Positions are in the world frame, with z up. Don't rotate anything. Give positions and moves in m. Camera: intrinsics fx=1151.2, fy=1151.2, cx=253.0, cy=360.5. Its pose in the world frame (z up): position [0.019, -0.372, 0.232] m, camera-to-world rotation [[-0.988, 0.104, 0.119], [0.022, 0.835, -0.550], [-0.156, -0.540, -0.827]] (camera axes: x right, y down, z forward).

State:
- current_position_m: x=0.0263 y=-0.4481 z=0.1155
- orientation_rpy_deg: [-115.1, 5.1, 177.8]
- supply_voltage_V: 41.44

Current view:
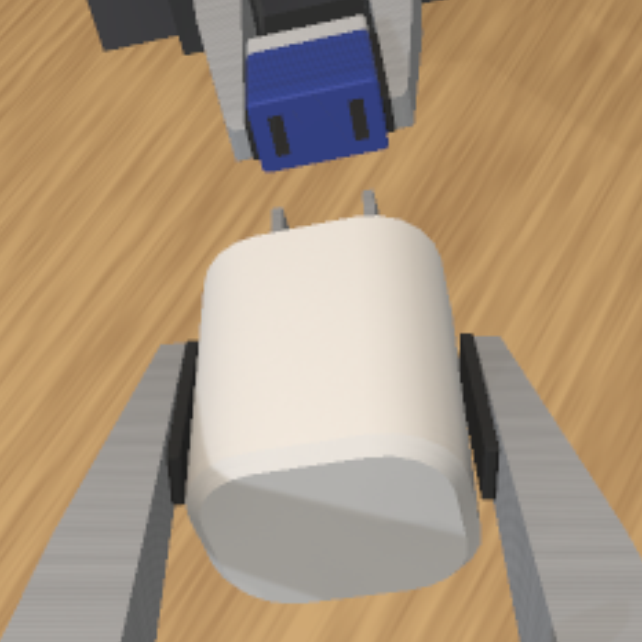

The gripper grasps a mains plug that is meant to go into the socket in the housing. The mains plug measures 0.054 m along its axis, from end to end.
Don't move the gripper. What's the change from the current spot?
x=0.0000 y=0.0000 z=0.0000
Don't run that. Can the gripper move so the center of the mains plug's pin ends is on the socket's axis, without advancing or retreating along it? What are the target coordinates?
x=0.0262 y=-0.4480 z=0.1151
